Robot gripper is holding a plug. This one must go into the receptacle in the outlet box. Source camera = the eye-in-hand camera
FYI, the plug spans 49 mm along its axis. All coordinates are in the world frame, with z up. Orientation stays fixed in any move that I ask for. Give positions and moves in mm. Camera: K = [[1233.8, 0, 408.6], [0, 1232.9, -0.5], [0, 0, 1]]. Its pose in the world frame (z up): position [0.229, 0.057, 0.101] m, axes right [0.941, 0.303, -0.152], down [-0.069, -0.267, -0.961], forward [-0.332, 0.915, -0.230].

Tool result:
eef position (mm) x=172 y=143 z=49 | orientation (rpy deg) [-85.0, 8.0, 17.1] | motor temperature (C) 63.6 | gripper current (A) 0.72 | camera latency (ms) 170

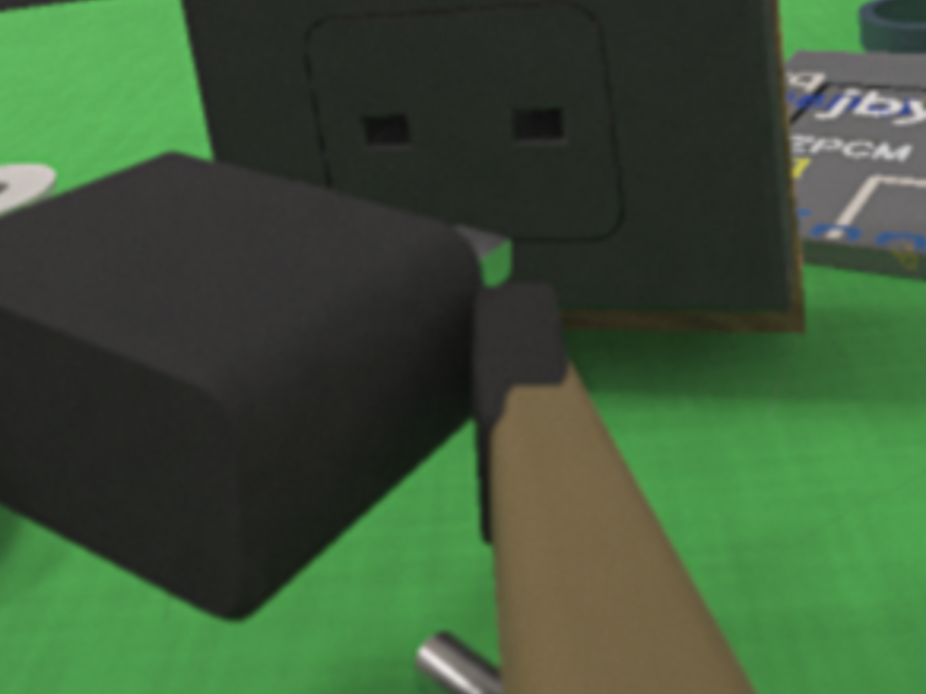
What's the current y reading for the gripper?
143 mm

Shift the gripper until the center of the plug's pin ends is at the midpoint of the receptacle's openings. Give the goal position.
x=168 y=180 z=46
